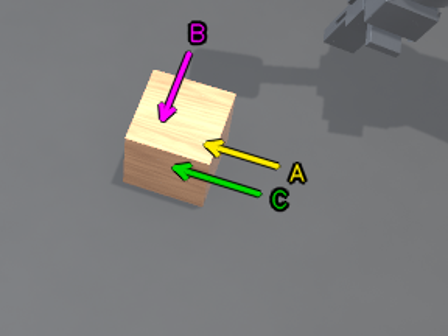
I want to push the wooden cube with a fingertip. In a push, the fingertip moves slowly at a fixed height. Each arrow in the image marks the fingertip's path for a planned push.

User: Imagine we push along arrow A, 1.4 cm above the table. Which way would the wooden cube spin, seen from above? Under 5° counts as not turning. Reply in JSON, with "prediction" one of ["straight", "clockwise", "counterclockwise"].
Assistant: {"prediction": "counterclockwise"}
